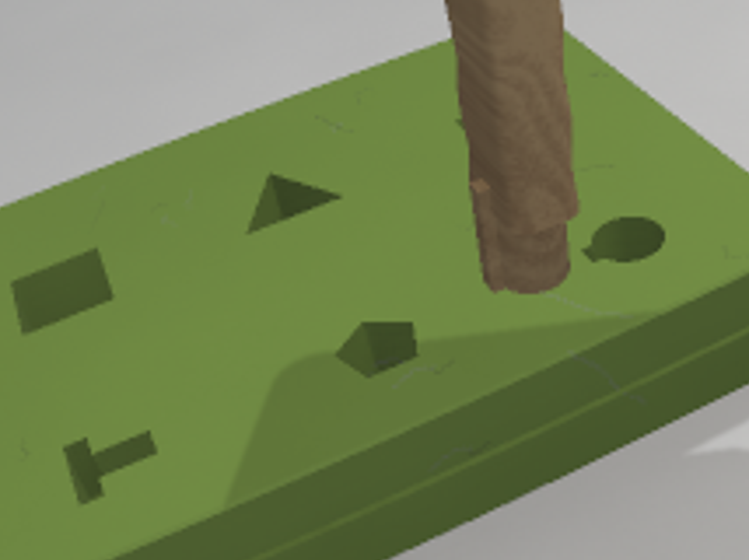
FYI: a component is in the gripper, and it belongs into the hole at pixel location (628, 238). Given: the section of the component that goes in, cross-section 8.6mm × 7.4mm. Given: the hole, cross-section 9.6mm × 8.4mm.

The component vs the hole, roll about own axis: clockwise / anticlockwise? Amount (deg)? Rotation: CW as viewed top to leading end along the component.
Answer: anticlockwise, 1°

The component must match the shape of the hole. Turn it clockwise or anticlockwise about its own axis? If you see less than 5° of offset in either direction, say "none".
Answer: none

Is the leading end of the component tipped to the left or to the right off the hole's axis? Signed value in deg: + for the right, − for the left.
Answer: -3

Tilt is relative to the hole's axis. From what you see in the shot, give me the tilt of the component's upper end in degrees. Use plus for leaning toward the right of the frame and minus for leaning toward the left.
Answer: 3°

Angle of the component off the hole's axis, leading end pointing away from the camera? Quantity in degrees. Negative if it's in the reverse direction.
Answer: -1

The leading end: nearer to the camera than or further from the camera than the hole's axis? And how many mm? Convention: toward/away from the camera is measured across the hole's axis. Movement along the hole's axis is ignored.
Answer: nearer, 16.1 mm

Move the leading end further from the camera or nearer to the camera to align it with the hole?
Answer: further
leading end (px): (532, 271)
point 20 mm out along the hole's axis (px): (609, 85)
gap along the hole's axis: 10.0 mm
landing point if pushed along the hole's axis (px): (546, 347)
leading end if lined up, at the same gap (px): (619, 165)
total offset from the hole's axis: 19.1 mm
